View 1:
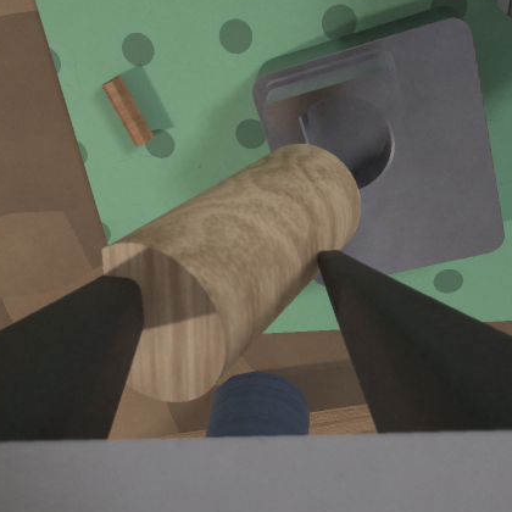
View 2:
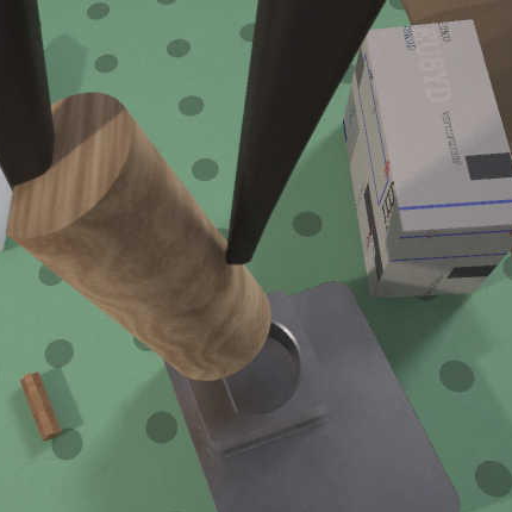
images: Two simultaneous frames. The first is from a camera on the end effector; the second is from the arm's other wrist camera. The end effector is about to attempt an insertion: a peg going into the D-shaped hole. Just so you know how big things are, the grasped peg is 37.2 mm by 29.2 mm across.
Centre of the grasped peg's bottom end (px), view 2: x=213, y=324
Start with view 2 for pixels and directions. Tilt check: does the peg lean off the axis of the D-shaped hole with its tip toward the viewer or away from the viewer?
Toward
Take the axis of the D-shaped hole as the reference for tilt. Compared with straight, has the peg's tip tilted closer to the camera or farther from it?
Closer to the camera.
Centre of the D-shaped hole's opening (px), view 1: x=340, y=148
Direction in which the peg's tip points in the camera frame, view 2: [0.47, 0.45, 0.76]
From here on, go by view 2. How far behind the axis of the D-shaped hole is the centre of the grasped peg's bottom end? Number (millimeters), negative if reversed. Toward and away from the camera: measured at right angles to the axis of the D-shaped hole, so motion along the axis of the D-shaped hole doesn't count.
-1
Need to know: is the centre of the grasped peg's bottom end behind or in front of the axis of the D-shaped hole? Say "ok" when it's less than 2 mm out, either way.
ok
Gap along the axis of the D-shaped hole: 45 mm
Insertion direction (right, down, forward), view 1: [0.11, -0.51, 0.85]
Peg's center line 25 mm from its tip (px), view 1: x=270, y=228
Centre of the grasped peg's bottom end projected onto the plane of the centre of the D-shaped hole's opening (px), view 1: x=309, y=148
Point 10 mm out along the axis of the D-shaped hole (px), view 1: x=340, y=158
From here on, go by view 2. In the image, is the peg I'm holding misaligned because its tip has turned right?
Yes
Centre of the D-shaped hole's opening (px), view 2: x=249, y=363
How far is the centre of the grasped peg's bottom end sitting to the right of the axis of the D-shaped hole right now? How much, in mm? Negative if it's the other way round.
-12
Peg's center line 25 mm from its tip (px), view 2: x=179, y=288
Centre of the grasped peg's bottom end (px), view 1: x=304, y=201
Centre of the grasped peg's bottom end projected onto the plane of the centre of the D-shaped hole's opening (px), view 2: x=218, y=365
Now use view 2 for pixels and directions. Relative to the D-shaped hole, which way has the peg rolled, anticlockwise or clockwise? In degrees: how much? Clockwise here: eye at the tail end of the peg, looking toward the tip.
Clockwise, 18°
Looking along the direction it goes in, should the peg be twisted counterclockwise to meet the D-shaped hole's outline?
Yes.
